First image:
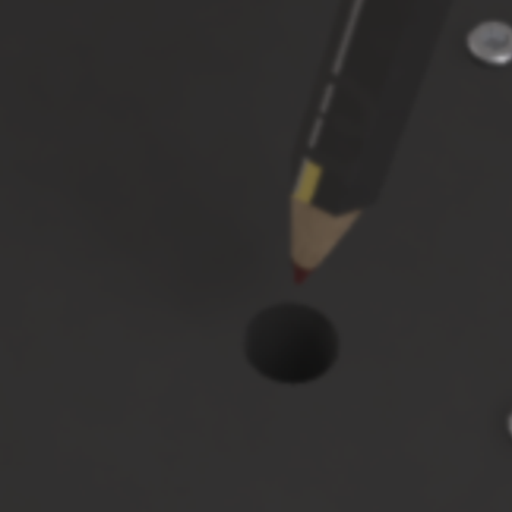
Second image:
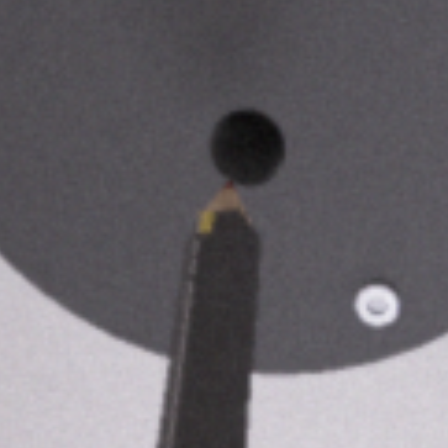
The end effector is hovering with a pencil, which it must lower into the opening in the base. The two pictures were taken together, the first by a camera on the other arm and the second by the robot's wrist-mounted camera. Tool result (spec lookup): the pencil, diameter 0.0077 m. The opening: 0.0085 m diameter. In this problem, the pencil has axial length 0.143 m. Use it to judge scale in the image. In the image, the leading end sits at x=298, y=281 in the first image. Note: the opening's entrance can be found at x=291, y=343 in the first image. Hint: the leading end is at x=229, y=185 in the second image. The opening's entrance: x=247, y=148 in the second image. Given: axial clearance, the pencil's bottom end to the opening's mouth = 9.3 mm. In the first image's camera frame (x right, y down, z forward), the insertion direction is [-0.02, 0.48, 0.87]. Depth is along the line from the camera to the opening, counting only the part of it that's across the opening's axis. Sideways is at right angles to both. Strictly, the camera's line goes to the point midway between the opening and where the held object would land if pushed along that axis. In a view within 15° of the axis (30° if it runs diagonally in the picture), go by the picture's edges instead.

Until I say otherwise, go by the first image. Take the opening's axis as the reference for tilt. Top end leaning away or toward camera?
away

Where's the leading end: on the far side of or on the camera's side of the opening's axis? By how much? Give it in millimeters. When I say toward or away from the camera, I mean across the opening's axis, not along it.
0 mm

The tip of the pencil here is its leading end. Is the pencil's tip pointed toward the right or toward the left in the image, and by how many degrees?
Toward the left, 8°

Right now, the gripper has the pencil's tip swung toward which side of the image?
Left
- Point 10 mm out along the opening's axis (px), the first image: x=298, y=276
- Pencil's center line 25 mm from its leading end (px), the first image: x=371, y=70
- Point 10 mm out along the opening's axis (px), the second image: x=227, y=188
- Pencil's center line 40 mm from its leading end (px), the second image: x=207, y=392
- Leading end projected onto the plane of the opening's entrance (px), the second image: x=247, y=148
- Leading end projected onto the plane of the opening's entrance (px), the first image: x=291, y=343
